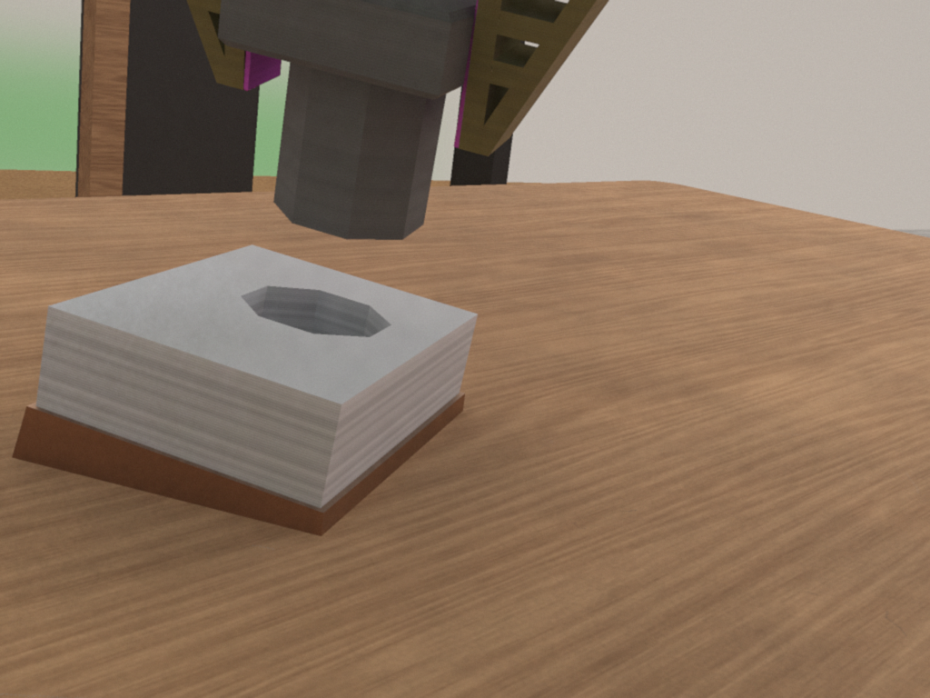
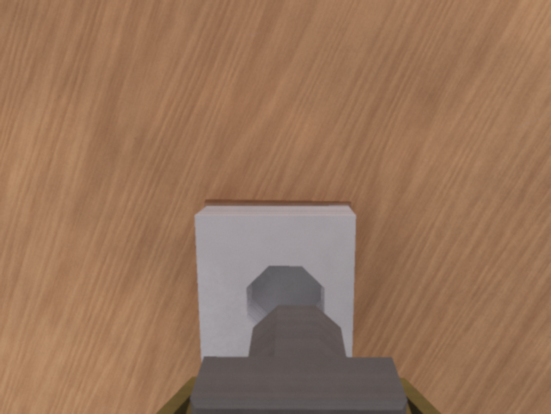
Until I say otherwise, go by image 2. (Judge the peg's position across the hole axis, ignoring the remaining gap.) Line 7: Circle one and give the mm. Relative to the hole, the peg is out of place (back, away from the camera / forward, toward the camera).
Back, away from the camera, 2.7 mm

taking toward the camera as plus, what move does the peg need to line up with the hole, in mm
+2.7 mm

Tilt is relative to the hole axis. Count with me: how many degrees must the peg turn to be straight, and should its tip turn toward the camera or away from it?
8 degrees, away from the camera.

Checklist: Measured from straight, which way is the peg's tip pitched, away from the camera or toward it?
The tip is pitched 8° toward the camera.

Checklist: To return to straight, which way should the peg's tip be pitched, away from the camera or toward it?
The tip should be pitched 8° away from the camera.

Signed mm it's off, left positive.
-3.4 mm

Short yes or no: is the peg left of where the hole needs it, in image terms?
No

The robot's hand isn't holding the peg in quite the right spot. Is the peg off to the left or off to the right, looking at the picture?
It's off to the right.
